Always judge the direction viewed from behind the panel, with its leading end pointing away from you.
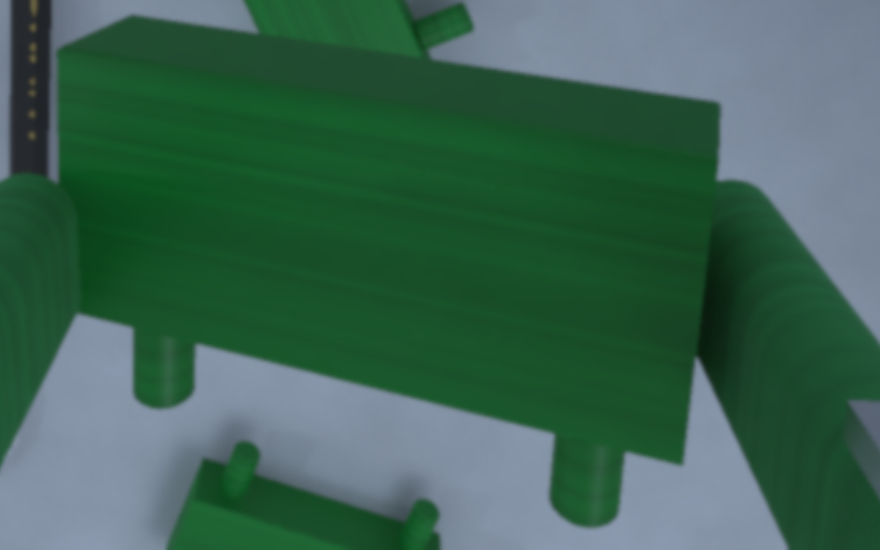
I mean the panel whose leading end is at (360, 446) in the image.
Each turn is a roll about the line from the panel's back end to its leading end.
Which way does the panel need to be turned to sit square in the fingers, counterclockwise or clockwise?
Counterclockwise
